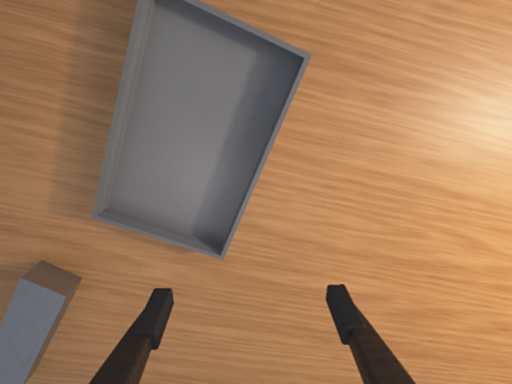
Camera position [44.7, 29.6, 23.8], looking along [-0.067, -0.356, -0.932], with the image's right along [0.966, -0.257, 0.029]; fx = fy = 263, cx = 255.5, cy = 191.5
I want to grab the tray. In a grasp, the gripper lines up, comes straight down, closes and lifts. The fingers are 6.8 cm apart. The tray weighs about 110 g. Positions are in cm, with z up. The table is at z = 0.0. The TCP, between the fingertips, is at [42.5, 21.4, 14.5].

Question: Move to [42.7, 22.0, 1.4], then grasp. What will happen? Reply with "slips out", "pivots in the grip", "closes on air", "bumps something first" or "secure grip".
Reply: secure grip
